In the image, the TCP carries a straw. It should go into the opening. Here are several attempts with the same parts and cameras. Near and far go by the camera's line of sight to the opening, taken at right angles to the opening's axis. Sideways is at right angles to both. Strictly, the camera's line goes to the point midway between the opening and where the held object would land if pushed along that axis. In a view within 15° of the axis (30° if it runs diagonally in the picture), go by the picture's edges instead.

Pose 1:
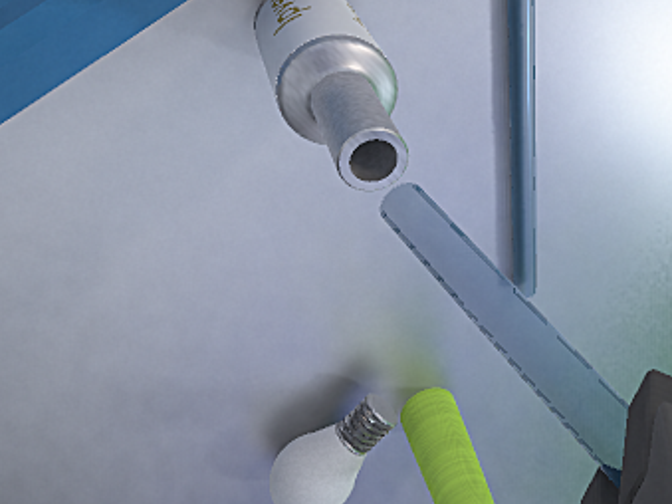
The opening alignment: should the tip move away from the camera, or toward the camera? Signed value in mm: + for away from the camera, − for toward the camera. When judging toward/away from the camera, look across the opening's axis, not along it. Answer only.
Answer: -2
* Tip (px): (401, 202)
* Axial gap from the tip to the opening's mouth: 15 mm

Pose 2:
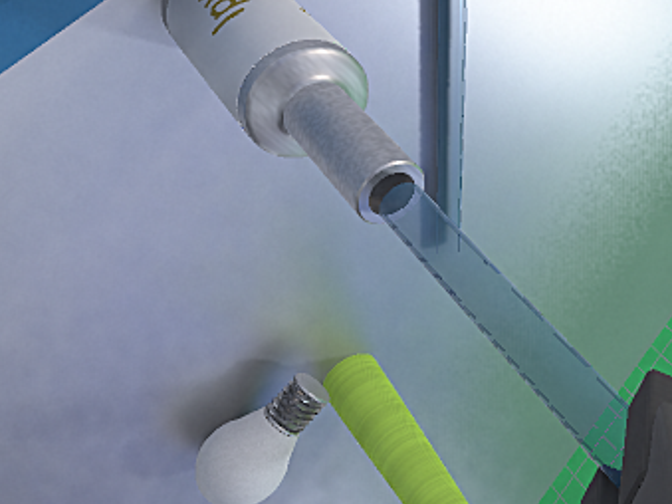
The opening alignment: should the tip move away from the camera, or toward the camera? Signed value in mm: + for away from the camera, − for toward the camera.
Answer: 0
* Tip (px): (401, 202)
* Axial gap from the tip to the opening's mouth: 3 mm

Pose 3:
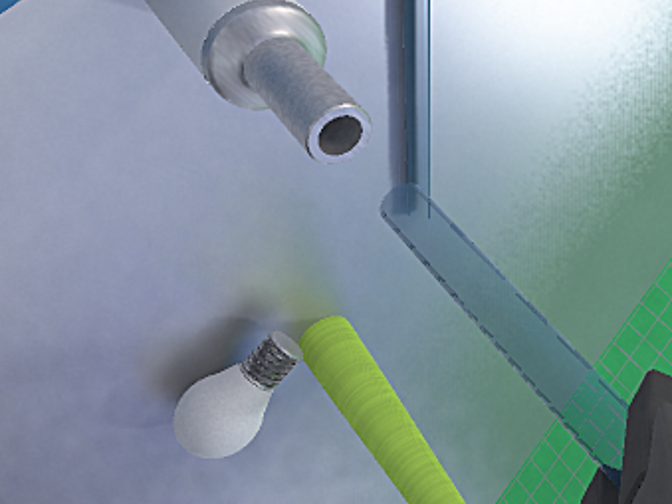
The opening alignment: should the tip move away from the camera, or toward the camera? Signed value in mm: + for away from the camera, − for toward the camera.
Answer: 0
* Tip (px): (401, 202)
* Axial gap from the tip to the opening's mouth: 24 mm

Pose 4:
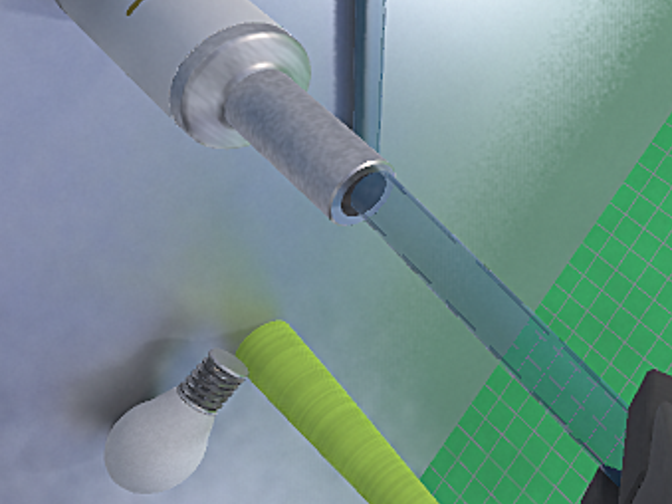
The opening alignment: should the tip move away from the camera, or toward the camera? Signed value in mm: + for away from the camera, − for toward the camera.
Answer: +1
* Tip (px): (372, 191)
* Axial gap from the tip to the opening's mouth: 1 mm

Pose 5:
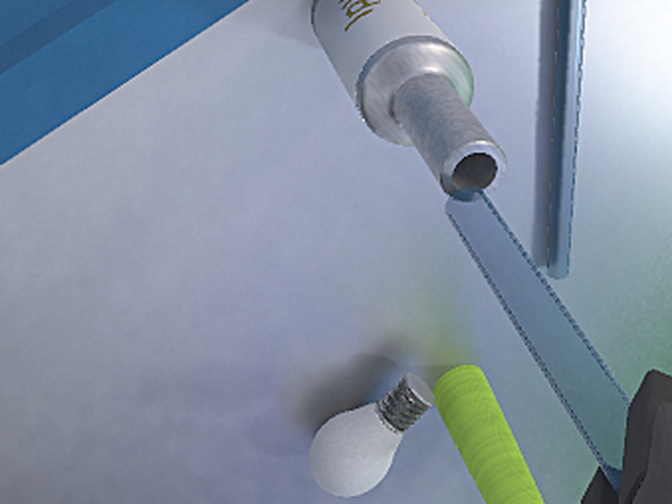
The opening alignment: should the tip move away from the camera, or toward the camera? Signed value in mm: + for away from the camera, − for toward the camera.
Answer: -3
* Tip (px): (466, 204)
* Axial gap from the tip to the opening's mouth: 2 mm

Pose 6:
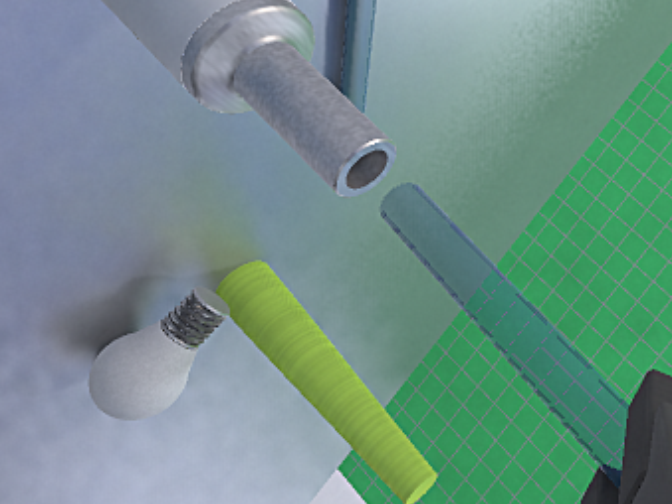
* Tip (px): (401, 202)
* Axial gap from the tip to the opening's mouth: 10 mm

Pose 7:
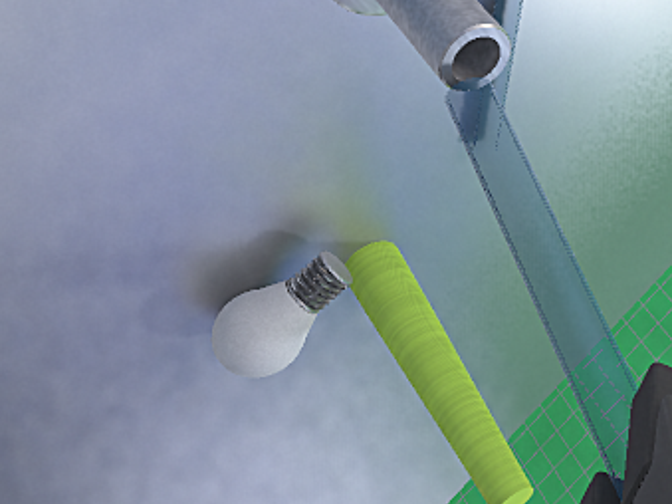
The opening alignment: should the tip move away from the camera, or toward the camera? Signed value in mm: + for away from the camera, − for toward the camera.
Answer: -3
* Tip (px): (468, 93)
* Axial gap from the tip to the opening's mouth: 1 mm

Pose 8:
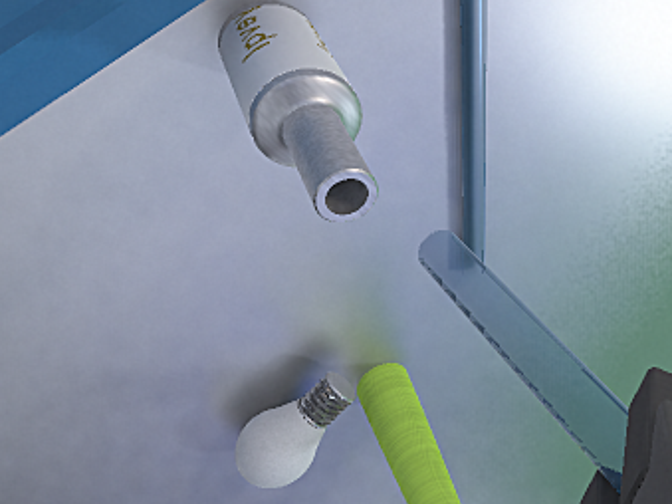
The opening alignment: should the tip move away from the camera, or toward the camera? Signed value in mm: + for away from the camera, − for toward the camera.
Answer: 0
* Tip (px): (438, 249)
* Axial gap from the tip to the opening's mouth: 29 mm
